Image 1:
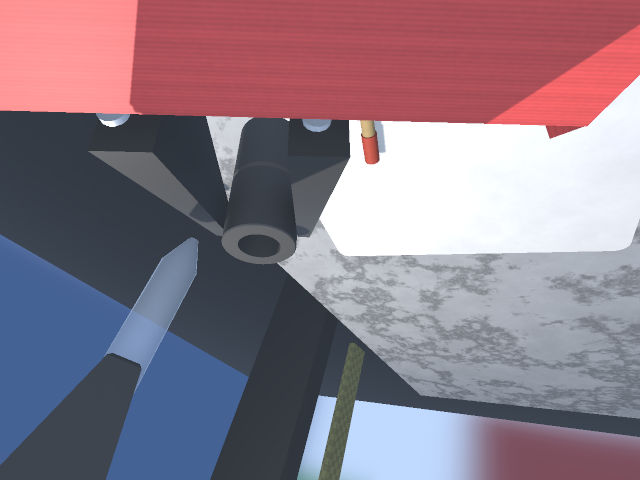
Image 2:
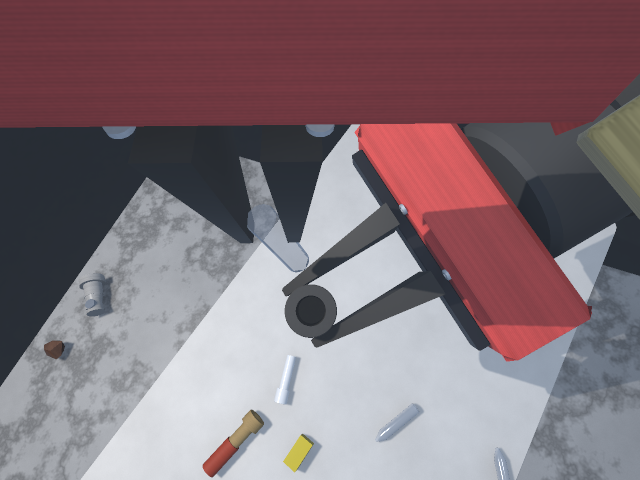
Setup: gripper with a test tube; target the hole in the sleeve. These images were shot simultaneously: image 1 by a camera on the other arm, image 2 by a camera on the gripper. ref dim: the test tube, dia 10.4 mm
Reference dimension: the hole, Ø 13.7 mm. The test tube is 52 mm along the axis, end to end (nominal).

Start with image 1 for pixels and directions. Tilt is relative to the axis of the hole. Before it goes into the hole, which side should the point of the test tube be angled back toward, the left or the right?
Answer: It should be angled back toward the left.
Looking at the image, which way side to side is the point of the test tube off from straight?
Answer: Right
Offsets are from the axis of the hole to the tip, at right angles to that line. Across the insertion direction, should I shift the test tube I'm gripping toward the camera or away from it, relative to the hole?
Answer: I should shift it away from the camera.
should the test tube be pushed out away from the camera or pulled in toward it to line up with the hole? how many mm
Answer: pushed out away from the camera, 1.9 mm
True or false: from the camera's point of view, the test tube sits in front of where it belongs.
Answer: True
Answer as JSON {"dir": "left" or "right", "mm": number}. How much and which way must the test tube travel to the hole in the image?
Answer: {"dir": "right", "mm": 19.7}
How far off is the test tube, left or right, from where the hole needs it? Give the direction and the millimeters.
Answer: 19.7 mm left
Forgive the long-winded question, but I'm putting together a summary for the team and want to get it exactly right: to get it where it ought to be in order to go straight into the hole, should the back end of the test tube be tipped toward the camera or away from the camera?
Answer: Toward
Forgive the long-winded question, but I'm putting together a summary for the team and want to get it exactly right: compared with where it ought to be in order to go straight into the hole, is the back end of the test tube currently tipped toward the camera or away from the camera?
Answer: Away
